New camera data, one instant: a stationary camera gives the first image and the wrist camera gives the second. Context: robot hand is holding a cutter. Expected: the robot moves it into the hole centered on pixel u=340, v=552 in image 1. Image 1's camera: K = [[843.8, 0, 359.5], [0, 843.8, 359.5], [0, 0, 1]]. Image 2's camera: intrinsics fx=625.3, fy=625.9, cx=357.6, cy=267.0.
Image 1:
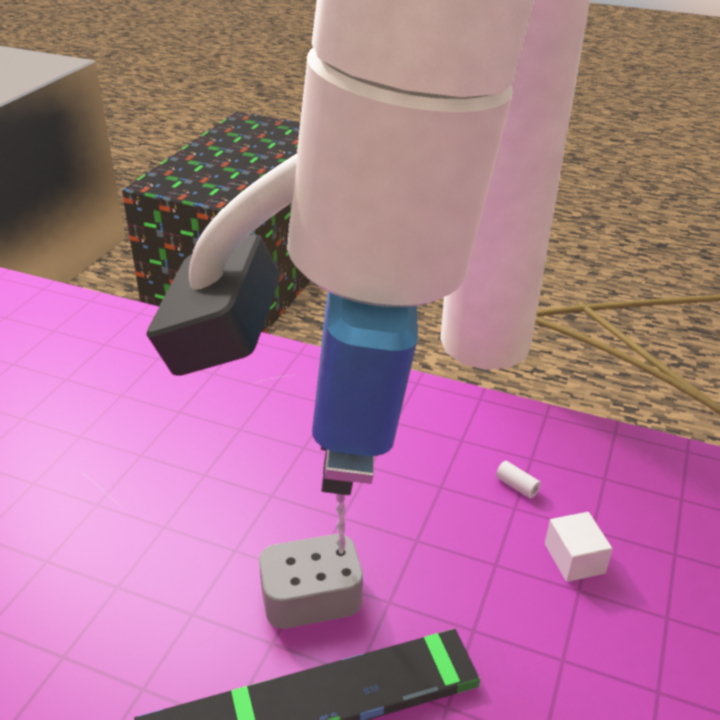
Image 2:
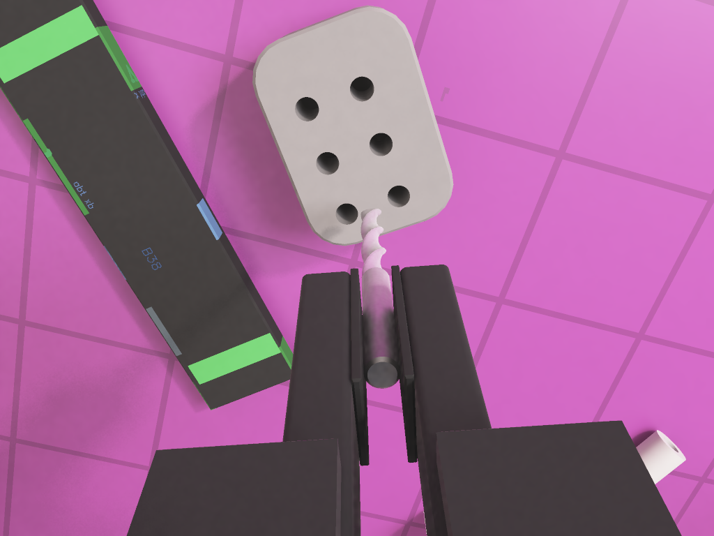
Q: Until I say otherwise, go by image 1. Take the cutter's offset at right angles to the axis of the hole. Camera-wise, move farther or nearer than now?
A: Farther
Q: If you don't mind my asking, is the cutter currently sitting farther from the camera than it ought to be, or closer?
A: closer
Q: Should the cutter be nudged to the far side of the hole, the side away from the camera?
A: Yes
